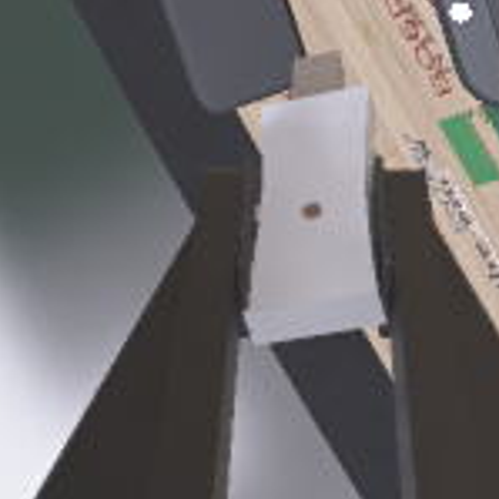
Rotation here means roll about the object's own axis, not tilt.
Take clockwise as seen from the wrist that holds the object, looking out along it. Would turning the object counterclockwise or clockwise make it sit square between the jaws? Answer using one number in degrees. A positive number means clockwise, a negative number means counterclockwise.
+14

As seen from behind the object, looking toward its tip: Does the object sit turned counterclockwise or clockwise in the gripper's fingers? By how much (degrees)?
14° counterclockwise

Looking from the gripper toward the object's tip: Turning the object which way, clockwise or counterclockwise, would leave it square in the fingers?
clockwise
